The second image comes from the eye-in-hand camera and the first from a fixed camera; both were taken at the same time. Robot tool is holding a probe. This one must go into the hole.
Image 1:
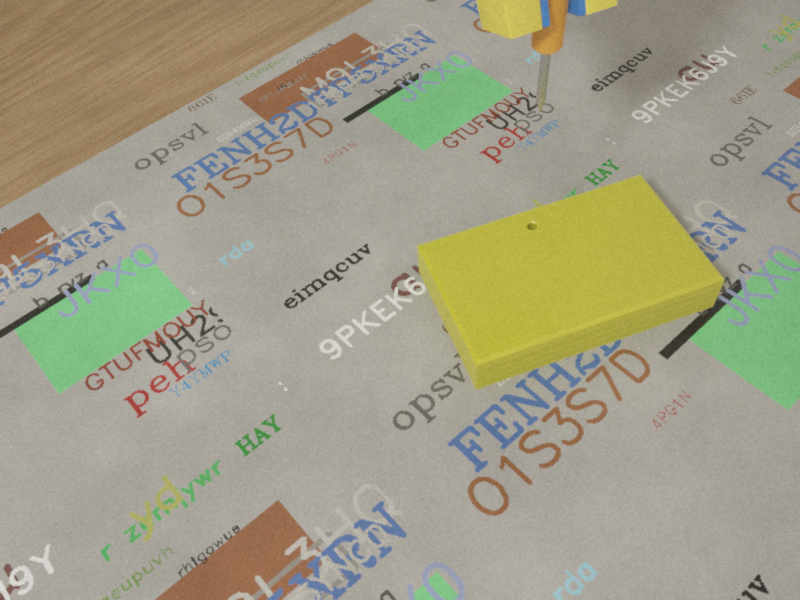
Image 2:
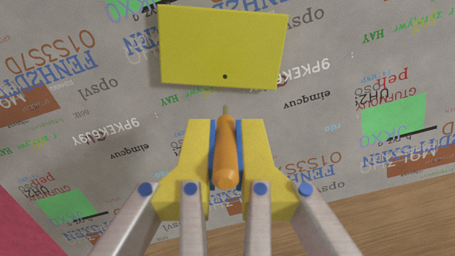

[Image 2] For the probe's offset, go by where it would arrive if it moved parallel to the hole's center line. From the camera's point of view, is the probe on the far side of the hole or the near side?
The far side
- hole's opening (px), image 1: (532, 225)
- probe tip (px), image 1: (539, 111)
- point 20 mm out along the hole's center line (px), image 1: (536, 185)
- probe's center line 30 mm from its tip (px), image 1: (549, 24)
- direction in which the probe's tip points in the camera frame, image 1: [0.06, 0.60, 0.80]
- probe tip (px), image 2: (225, 104)
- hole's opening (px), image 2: (224, 77)
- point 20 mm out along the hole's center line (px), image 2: (225, 85)
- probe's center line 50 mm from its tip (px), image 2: (225, 152)
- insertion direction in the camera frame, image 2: [-0.01, -0.46, 0.89]
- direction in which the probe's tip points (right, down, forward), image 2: [0.00, -0.46, 0.89]
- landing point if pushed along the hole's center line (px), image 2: (224, 80)
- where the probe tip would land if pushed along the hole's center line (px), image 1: (528, 221)
